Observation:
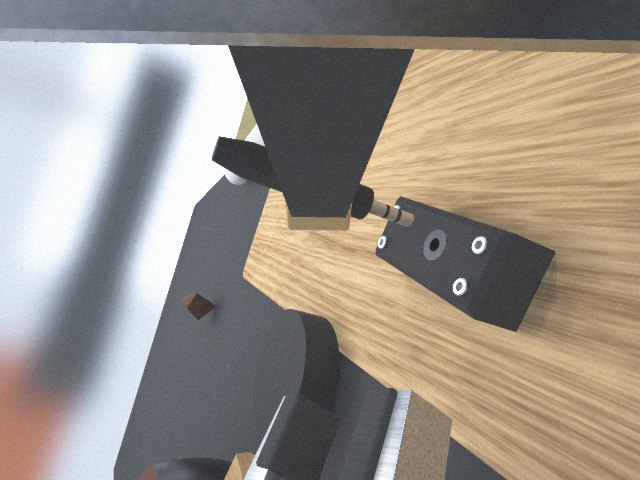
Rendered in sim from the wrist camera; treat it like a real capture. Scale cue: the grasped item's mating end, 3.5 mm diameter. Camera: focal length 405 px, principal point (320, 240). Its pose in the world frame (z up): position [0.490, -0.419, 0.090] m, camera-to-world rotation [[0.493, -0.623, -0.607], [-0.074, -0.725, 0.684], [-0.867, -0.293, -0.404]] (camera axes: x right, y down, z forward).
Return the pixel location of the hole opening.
(434, 244)
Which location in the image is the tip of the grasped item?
(410, 220)
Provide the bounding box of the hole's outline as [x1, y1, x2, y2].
[429, 238, 439, 251]
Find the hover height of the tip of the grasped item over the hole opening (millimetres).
13.1
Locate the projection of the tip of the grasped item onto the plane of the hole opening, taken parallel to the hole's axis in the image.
(448, 236)
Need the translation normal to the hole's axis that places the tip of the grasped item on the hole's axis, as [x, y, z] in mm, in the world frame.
[-5.2, 1.2, 0.0]
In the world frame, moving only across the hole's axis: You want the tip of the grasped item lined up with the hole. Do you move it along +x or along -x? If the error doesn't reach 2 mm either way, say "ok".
-x
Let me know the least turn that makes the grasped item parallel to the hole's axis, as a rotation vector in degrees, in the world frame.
[1, 2, 0]
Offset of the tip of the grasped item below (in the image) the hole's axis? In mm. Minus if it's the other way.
-3.6
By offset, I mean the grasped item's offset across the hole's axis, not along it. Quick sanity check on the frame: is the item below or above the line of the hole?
Above
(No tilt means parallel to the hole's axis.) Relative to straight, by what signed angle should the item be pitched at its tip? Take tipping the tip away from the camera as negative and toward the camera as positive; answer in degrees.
-2°
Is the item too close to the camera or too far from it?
Too close
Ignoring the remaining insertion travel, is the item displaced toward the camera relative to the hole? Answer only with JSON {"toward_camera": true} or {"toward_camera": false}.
{"toward_camera": true}
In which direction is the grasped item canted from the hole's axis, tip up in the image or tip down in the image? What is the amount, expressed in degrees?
1° up
